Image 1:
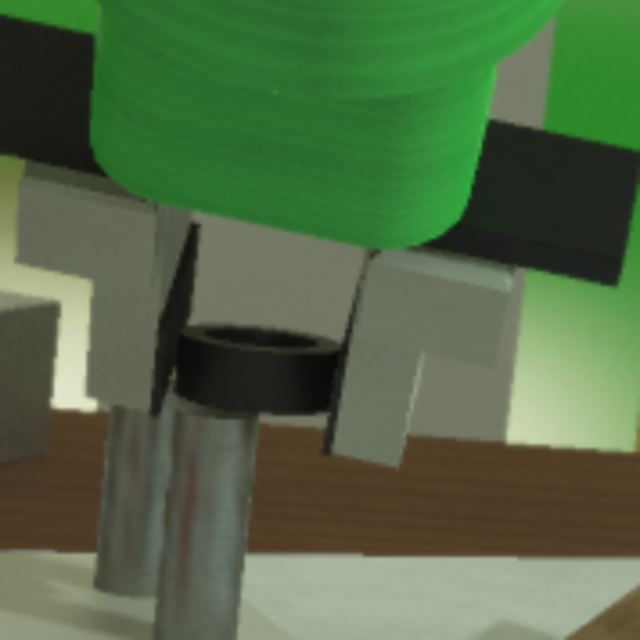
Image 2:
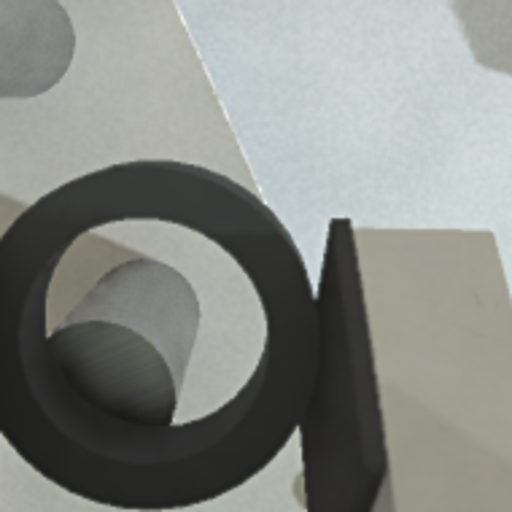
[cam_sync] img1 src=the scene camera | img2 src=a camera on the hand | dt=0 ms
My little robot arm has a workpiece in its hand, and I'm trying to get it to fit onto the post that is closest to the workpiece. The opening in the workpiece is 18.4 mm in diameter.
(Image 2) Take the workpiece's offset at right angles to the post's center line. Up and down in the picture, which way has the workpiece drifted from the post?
Up

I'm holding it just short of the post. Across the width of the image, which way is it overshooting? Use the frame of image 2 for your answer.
To the right.

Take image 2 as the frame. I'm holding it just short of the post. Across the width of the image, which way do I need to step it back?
To the left.
